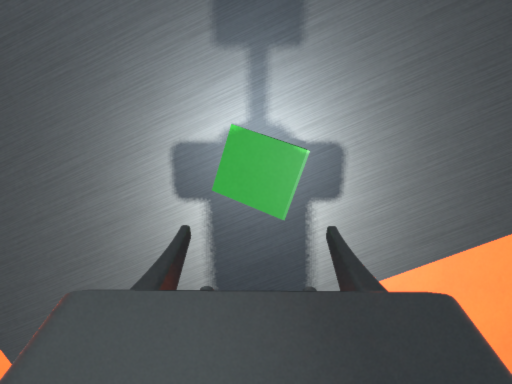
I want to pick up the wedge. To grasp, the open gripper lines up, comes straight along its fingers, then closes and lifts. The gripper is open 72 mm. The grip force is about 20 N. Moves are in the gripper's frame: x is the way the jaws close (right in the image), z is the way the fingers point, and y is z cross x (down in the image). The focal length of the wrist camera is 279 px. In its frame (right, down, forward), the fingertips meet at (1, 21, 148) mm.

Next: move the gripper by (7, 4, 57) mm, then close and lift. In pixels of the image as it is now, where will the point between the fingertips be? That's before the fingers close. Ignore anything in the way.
(269, 188)

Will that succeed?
No

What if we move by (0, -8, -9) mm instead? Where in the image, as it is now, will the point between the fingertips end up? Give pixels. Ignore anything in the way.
(258, 229)

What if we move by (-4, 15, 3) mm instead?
(251, 249)

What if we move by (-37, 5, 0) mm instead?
(190, 239)

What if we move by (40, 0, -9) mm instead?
(337, 243)
